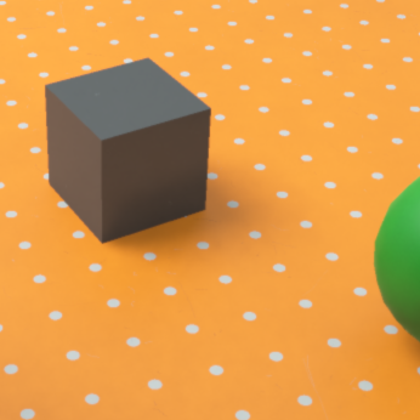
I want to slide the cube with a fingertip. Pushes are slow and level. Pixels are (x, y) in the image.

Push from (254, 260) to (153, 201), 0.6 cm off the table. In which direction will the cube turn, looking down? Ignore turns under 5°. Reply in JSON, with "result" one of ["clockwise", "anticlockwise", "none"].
{"result": "none"}

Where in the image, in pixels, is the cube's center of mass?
(125, 148)
